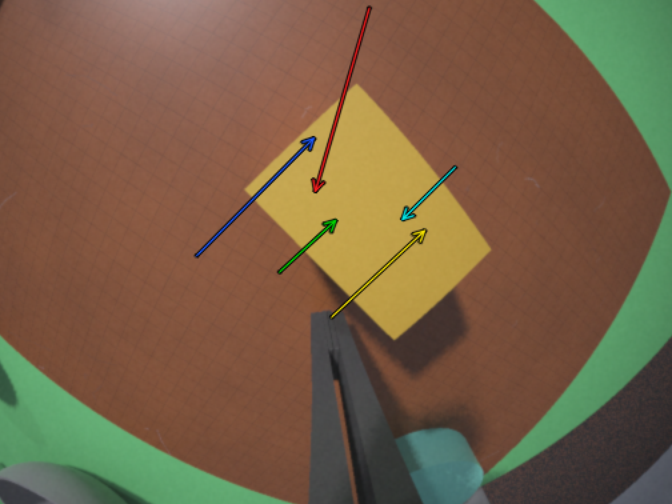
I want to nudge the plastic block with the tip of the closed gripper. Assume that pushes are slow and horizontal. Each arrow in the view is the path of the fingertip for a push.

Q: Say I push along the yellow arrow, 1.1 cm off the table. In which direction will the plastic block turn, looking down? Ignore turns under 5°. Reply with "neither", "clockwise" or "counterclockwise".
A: counterclockwise
